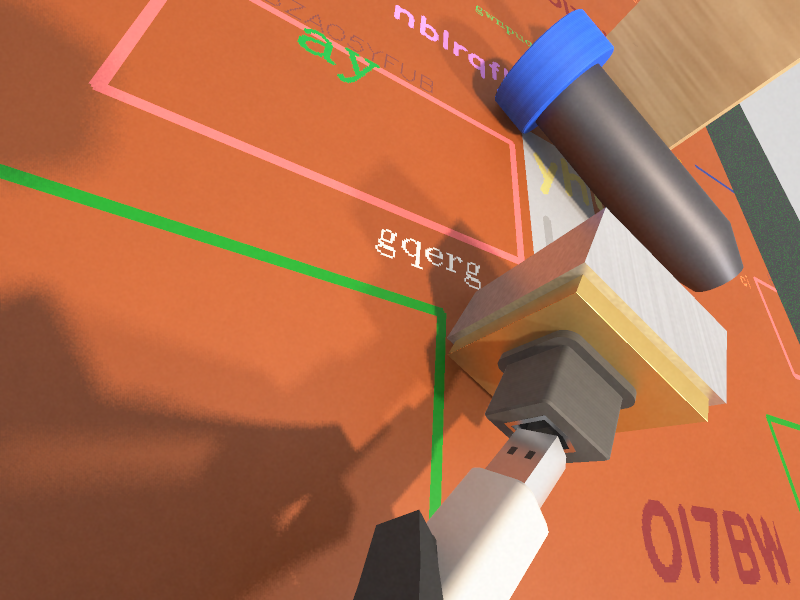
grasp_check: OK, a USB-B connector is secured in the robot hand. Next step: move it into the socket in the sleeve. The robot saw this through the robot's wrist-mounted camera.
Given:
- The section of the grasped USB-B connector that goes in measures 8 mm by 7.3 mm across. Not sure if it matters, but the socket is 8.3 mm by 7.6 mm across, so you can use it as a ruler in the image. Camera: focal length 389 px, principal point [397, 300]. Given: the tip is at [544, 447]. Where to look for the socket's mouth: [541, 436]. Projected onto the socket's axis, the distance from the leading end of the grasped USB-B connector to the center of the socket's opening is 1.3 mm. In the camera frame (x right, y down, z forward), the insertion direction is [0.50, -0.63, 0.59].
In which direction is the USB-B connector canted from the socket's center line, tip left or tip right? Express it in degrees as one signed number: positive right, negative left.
+13

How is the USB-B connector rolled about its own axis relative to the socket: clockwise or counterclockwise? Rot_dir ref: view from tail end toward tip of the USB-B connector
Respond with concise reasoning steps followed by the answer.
Across its tip, its midline runs from [525, 443] to [565, 452]
Matched to the socket, that would run from [528, 448] to [562, 446]
So it's rolled about 18° clockwise
Answer: Clockwise

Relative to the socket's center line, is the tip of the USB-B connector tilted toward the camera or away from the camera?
Away

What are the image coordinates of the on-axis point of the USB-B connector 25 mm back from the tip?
[460, 565]

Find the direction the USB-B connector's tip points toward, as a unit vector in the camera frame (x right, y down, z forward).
[0.69, -0.45, 0.57]

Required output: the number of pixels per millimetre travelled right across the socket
6.1

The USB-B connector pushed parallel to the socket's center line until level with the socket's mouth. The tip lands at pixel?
[546, 441]
